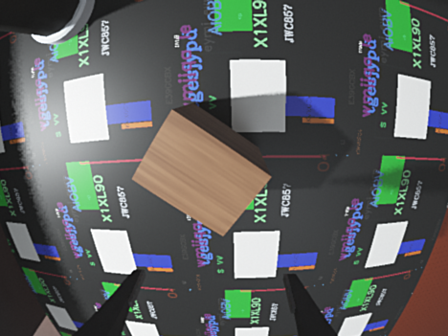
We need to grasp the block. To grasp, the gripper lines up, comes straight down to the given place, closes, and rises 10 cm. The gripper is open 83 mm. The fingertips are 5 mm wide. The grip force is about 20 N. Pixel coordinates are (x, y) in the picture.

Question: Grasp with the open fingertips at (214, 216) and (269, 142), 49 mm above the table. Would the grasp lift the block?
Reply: Yes.
